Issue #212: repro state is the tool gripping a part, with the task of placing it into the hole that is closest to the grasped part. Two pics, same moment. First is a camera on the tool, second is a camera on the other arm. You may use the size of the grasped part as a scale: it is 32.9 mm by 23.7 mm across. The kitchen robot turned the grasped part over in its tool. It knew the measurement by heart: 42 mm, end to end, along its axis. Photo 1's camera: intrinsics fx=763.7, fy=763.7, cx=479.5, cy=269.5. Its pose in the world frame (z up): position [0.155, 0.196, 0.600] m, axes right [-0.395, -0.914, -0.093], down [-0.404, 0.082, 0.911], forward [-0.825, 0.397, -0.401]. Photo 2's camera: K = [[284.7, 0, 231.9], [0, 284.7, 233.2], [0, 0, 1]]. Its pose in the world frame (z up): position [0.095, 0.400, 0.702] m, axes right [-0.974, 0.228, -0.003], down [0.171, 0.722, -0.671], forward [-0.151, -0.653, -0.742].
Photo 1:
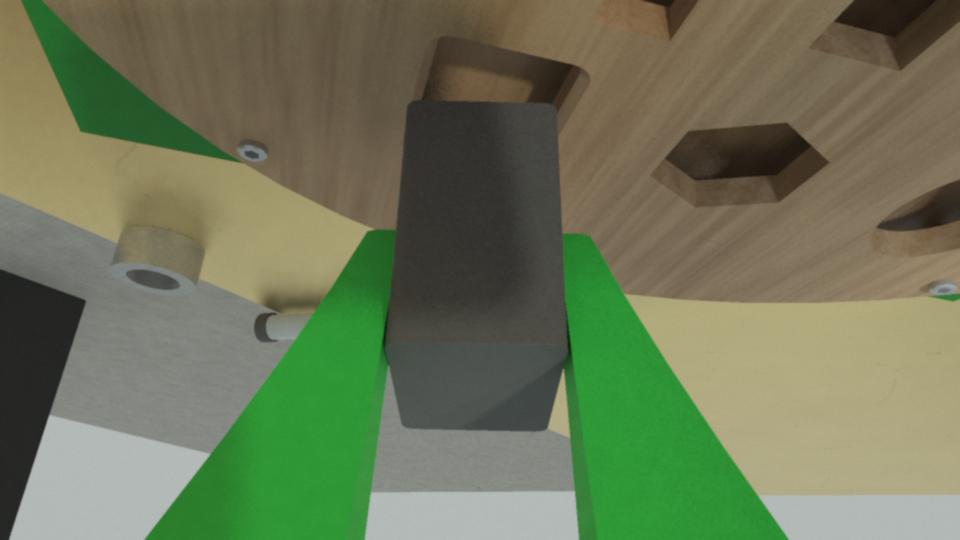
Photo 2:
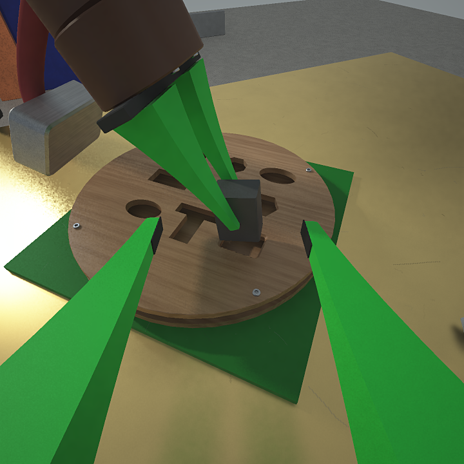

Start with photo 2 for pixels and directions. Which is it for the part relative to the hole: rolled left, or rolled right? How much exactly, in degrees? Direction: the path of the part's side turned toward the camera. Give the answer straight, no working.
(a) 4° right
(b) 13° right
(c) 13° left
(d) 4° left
b
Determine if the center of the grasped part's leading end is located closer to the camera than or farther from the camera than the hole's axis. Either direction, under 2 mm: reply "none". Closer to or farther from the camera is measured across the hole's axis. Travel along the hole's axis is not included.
none
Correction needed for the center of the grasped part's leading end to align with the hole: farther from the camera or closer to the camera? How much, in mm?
0.1 mm farther
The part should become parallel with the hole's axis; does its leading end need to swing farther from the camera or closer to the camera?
Farther
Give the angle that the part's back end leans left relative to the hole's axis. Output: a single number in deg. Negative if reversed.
7
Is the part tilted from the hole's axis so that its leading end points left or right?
Right
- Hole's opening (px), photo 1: (488, 115)
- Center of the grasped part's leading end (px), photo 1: (480, 168)
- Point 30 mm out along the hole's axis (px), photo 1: (472, 265)
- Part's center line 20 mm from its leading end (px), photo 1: (478, 265)
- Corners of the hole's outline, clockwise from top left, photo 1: (438, 40), (584, 74), (526, 173), (408, 149)
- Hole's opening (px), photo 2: (242, 240)
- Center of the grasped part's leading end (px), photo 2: (241, 231)
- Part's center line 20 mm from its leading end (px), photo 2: (238, 211)
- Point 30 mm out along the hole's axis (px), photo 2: (243, 215)
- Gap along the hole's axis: 12.1 mm
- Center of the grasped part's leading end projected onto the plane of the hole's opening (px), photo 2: (241, 240)
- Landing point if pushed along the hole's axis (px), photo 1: (486, 110)
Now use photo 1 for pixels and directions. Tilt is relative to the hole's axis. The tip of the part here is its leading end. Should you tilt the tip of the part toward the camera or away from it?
toward
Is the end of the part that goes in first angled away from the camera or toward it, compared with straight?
away
